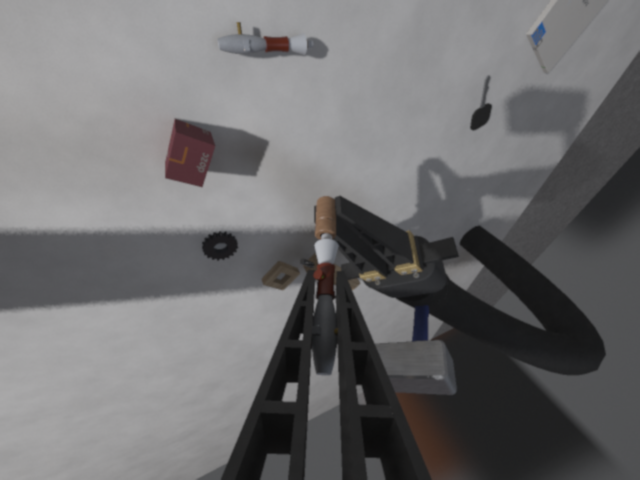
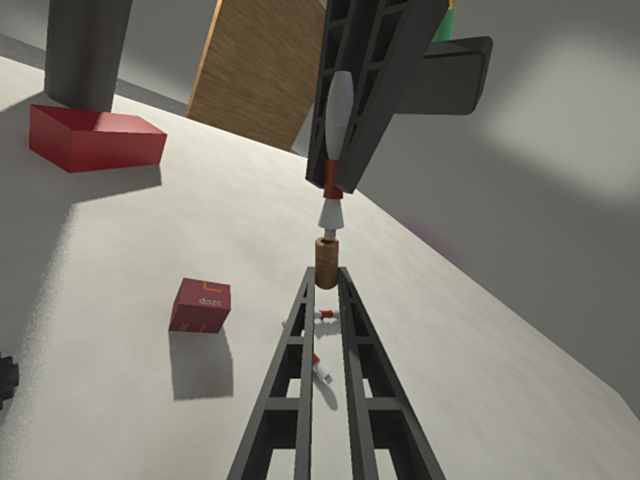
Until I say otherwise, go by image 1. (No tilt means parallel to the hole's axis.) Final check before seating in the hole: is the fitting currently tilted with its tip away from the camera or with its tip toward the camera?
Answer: It is tilted with its tip 5.9° away from the camera.

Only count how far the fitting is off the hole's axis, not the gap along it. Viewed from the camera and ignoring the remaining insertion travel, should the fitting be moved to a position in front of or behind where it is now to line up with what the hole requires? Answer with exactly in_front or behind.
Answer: behind
